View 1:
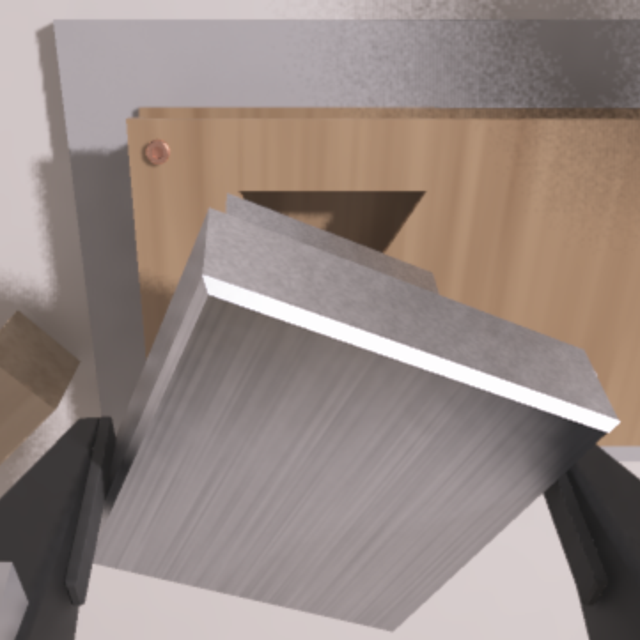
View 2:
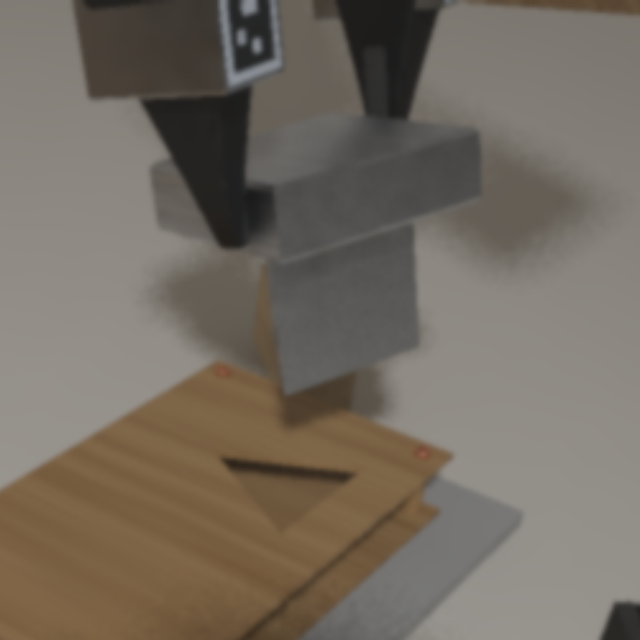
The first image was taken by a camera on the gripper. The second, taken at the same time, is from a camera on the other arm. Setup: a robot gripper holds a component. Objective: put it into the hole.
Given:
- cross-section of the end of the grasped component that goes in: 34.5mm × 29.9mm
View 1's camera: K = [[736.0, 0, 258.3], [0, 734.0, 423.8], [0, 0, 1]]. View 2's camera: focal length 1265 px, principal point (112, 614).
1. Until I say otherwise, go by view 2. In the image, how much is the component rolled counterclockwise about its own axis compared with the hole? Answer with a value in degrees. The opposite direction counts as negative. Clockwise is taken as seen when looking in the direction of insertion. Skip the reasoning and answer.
-23
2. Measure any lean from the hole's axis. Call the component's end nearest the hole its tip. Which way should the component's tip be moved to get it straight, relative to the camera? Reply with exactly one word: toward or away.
away
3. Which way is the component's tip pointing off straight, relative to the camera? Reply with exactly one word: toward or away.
toward
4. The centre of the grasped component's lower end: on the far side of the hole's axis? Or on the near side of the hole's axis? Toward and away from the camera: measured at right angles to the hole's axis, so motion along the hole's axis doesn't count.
far side
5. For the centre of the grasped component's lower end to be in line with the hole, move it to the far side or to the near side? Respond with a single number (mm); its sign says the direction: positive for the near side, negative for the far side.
+5
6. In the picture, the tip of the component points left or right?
right
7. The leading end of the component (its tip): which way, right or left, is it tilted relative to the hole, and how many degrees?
Right, 13°
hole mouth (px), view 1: (329, 244)
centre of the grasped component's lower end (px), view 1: (305, 285)
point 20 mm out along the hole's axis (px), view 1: (338, 278)
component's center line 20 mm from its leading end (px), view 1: (312, 367)
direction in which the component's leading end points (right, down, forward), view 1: [0.00, -0.70, 0.71]
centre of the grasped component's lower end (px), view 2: (325, 360)
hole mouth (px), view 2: (286, 482)
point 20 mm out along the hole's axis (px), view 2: (297, 404)
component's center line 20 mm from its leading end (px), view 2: (317, 268)
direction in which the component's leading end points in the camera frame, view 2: [0.17, 0.85, 0.49]
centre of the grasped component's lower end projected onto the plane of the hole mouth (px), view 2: (307, 474)
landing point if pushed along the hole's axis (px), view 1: (298, 235)
